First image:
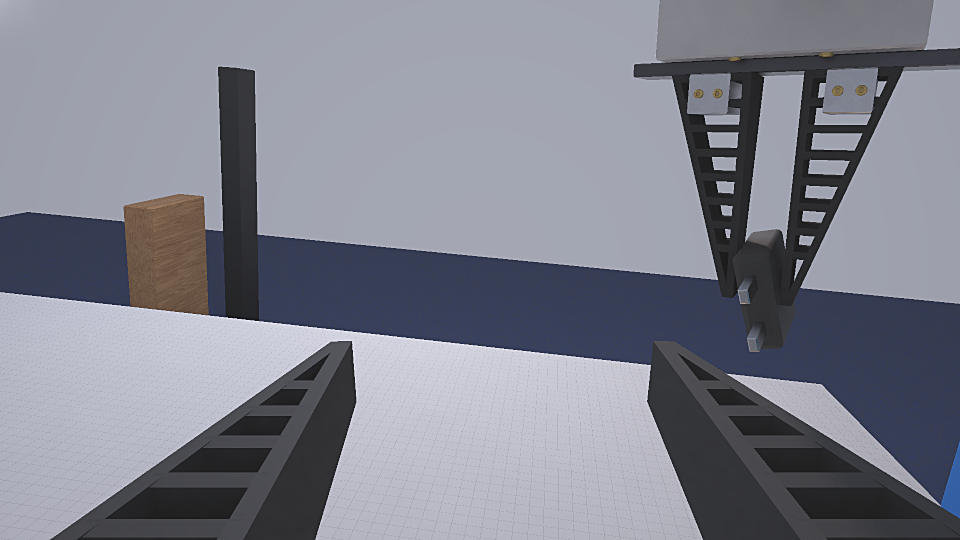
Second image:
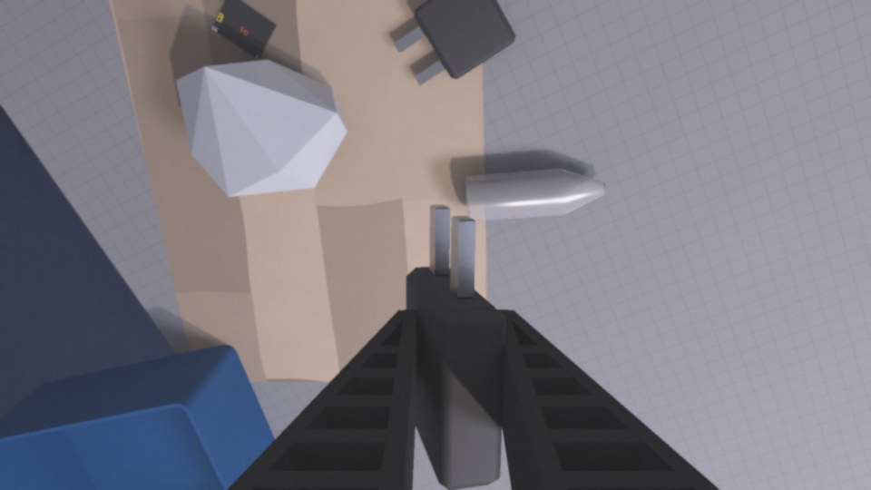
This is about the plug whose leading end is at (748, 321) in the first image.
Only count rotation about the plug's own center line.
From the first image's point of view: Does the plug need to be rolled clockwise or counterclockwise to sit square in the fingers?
clockwise
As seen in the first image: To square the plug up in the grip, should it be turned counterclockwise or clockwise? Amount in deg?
14° clockwise
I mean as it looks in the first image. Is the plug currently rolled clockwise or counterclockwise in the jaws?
counterclockwise
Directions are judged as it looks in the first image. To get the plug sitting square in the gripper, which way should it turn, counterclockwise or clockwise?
clockwise
